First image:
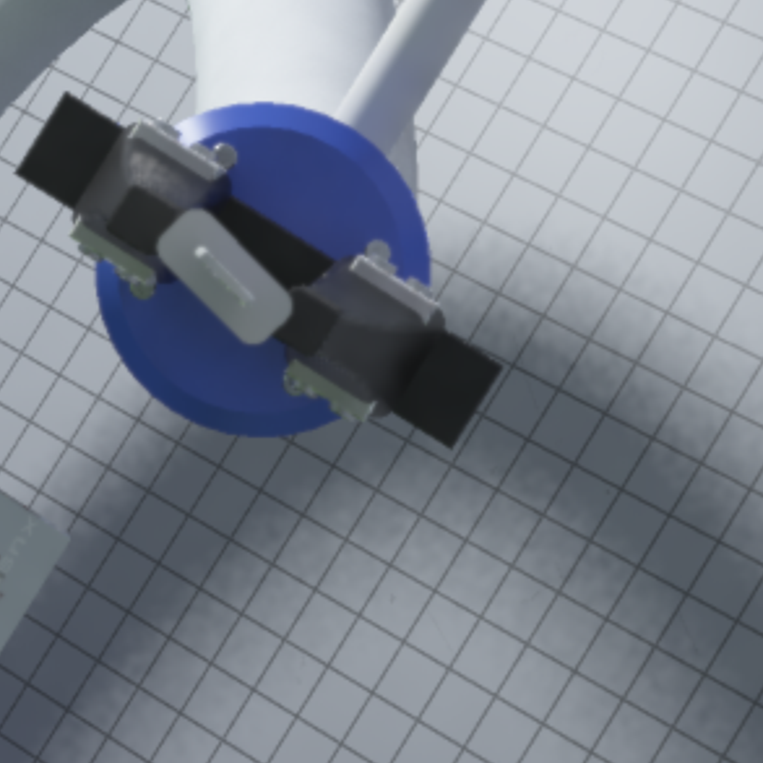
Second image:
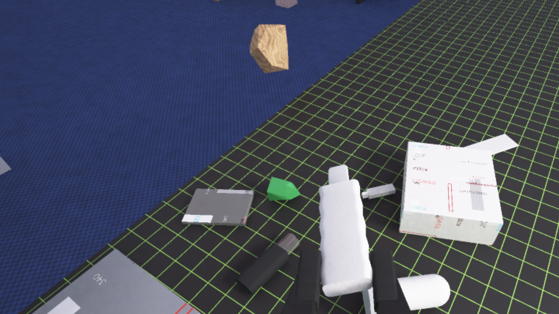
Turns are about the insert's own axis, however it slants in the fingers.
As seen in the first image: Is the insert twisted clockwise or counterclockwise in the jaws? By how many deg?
Clockwise, 13°
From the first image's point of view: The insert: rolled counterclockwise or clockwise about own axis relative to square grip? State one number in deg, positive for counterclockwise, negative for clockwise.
-13
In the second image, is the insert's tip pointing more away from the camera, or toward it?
Away
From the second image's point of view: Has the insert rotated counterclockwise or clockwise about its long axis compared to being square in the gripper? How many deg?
Counterclockwise, 13°
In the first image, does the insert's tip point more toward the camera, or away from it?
Toward
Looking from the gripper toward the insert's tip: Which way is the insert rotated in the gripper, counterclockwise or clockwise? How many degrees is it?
Counterclockwise, 13°
